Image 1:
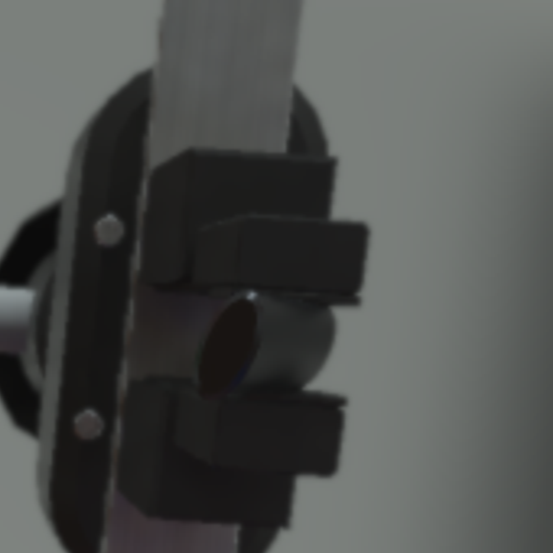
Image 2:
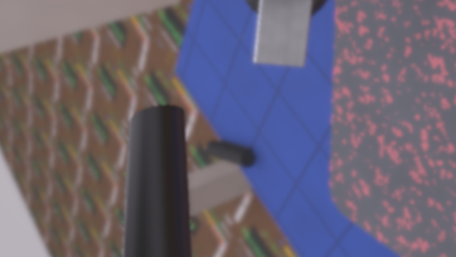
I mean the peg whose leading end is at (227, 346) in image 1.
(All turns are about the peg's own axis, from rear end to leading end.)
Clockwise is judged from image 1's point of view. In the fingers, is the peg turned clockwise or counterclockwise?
Clockwise
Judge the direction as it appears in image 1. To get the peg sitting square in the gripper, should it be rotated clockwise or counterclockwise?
Counterclockwise
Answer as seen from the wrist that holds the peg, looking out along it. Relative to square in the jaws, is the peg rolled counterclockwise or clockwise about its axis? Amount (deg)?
17 degrees counterclockwise
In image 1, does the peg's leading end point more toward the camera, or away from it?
Toward
